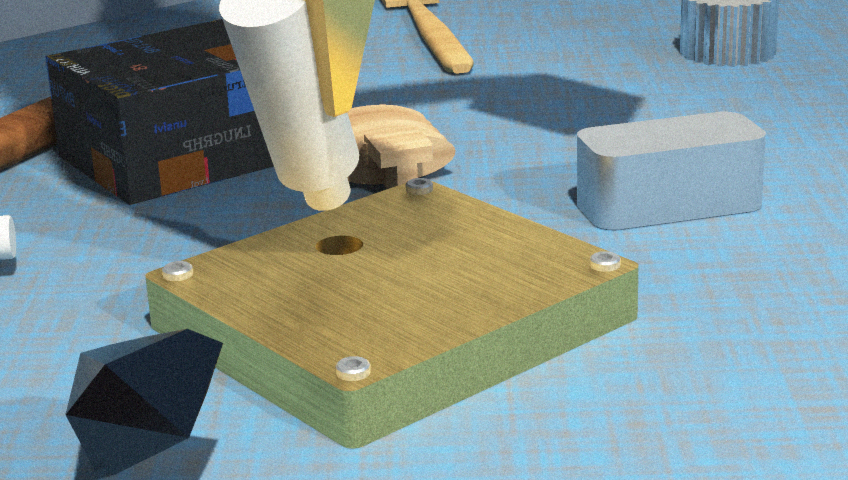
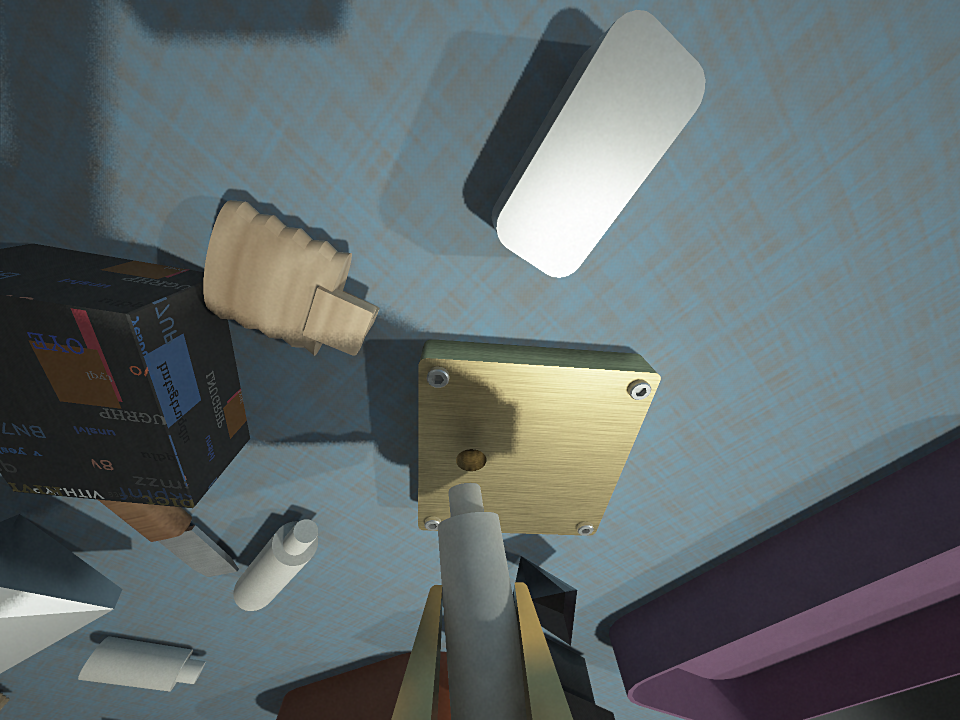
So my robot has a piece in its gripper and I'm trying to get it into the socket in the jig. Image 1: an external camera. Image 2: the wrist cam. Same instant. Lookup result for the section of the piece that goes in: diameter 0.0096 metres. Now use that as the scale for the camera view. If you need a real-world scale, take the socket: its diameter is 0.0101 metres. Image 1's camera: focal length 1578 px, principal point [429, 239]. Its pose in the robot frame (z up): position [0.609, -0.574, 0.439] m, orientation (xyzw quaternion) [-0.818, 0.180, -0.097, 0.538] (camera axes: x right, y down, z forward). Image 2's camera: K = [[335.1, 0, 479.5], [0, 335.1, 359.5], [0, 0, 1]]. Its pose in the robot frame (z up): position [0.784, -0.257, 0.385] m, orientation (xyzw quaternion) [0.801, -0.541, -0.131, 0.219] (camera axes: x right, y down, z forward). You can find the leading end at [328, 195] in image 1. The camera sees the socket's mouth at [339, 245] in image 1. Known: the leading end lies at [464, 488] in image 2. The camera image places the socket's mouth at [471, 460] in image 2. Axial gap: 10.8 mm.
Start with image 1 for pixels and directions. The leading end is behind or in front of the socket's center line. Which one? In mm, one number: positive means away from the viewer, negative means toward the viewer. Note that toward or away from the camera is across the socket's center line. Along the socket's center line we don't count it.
1.4

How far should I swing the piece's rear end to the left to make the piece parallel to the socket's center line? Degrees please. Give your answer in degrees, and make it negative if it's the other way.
-11

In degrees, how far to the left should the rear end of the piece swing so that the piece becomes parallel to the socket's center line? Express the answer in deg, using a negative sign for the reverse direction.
-11

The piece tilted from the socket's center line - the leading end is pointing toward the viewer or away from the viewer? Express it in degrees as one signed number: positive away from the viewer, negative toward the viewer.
20
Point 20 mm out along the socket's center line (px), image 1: [333, 155]
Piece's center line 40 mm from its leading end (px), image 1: [279, 43]
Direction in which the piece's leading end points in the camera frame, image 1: [0.19, 0.70, 0.69]
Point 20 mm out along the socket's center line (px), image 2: [471, 515]
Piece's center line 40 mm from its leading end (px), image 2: [486, 667]
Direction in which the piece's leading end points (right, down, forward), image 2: [-0.16, -0.77, 0.62]
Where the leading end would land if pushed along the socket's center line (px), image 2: [464, 461]
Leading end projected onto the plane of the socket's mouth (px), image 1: [331, 242]
